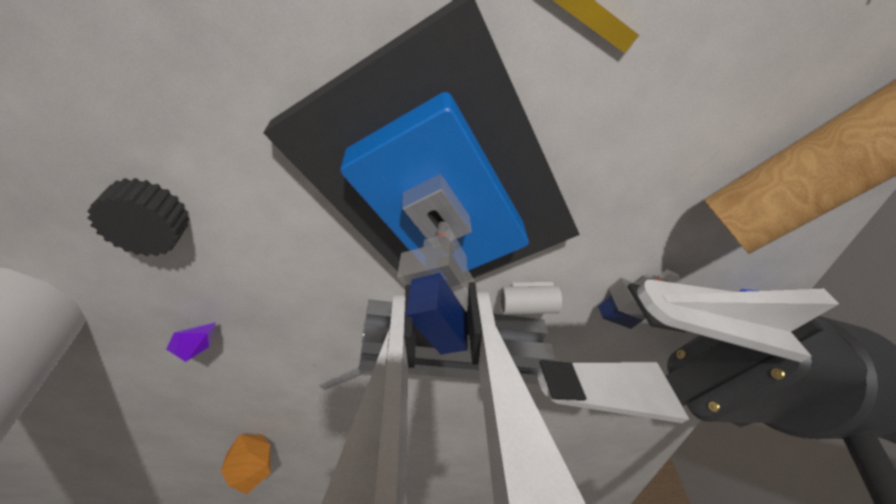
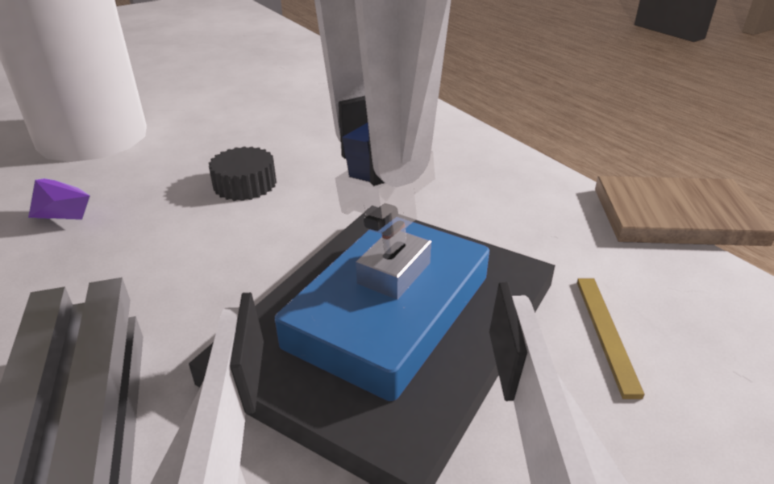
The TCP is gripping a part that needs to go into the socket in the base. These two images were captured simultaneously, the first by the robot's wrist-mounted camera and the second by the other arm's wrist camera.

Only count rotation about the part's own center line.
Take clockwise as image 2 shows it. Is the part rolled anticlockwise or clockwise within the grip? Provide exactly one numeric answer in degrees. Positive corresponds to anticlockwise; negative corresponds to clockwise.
24
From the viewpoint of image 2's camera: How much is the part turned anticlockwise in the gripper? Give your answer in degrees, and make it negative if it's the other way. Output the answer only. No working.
24
